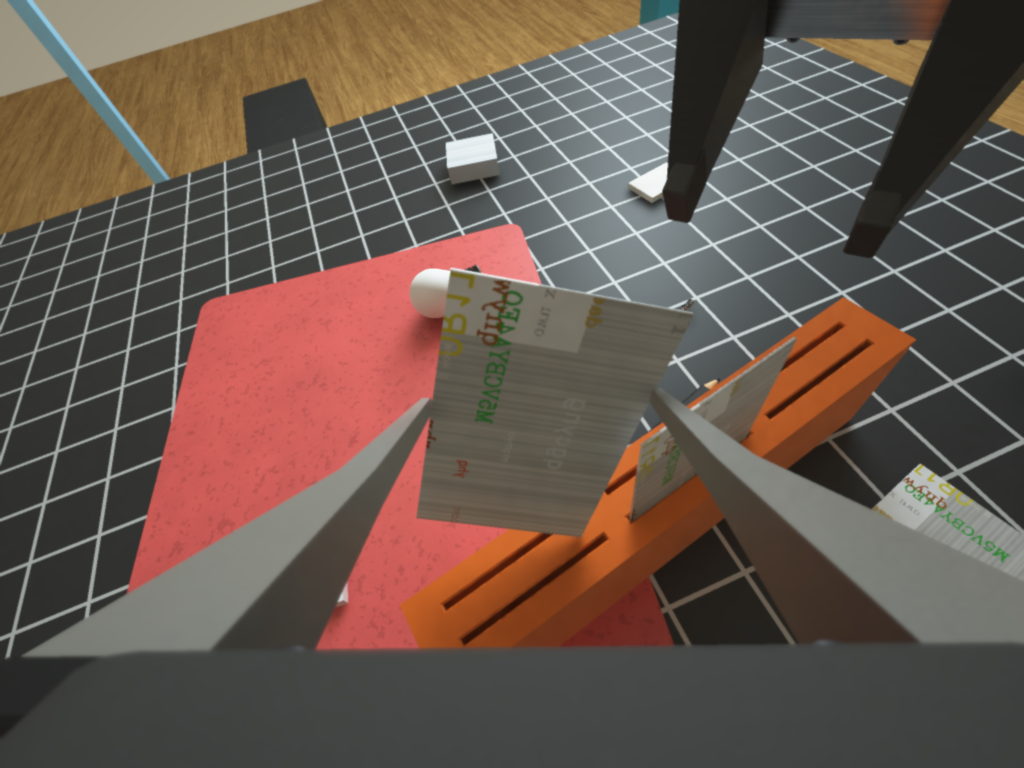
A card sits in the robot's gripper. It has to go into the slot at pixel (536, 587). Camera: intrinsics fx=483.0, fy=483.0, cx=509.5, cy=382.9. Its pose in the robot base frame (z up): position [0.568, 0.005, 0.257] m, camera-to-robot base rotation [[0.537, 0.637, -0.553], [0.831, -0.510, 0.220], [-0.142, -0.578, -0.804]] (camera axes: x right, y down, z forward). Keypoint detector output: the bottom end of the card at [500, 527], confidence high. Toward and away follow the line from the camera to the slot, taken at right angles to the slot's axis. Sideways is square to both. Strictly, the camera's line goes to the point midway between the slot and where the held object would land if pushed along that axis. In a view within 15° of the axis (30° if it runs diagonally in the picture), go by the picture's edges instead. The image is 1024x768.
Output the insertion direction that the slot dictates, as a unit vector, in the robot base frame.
[0.00, 0.00, -1.00]
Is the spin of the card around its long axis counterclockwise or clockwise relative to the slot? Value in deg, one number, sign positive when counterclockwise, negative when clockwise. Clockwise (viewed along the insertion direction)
-33
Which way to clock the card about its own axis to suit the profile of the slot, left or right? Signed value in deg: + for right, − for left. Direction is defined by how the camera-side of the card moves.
33
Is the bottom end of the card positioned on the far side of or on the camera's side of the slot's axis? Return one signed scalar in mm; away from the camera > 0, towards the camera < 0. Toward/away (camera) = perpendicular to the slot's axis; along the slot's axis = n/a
19
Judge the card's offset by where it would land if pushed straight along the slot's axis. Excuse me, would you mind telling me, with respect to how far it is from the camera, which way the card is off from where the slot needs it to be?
Too far from the camera
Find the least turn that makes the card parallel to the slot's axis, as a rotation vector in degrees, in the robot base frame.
[25, 3, 0]
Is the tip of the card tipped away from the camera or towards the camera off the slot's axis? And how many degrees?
7° towards
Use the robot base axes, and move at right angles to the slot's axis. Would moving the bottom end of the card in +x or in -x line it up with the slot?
+x
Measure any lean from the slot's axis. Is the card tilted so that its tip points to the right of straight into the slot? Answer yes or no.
no
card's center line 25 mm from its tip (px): [516, 476]
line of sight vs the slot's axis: 14°
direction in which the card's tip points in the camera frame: [-0.20, 0.77, 0.61]
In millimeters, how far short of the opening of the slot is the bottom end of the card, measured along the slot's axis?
Hard to tell when looking along the axis: roughly 1 to 19 mm. A side view would settle it.
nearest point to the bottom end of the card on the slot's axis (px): [533, 580]
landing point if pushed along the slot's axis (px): [504, 536]
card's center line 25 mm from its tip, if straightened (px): [486, 497]
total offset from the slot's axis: 20 mm
